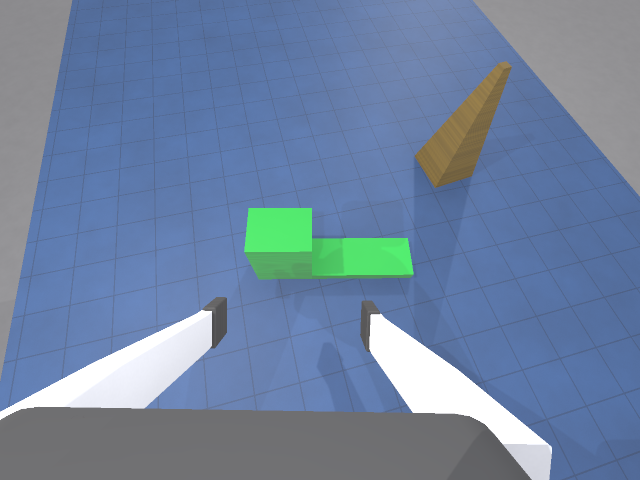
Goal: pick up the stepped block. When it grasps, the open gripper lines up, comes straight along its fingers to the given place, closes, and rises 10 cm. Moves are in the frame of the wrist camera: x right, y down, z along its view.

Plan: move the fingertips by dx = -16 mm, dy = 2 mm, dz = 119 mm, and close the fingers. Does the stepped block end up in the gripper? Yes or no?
No

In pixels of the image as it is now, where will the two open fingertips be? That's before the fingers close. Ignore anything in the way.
[250, 284] and [326, 286]

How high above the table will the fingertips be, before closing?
15 mm

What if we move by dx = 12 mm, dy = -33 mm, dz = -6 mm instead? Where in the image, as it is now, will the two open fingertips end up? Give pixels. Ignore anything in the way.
[246, 253] and [384, 257]

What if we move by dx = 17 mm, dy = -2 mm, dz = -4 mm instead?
[257, 313] and [394, 316]
